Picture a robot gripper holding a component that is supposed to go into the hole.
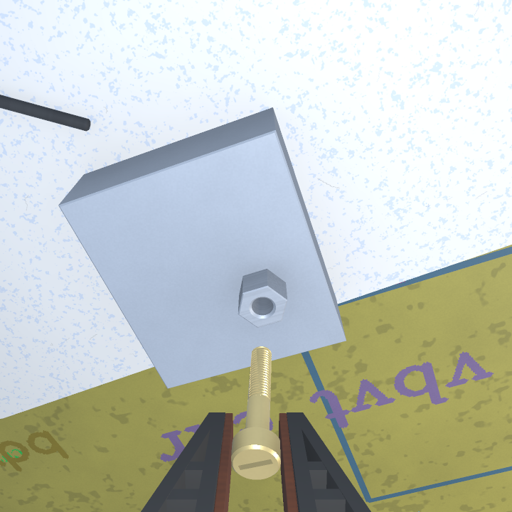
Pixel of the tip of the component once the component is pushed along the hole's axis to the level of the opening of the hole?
(260, 307)
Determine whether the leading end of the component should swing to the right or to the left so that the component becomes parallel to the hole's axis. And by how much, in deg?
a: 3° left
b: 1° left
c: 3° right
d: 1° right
a
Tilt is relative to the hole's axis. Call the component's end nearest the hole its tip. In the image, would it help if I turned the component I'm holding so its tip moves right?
No
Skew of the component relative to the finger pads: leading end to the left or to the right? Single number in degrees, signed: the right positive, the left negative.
3
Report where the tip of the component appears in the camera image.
(261, 353)
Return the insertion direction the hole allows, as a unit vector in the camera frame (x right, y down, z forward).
[0.00, -0.50, 0.87]
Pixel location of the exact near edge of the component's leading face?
(261, 345)
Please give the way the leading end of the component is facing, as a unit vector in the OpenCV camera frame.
[0.05, -0.48, 0.87]
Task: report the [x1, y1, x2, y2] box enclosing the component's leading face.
[251, 345, 271, 361]
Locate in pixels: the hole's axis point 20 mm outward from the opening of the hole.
(263, 347)
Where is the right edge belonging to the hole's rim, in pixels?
(273, 307)
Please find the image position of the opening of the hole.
(262, 307)
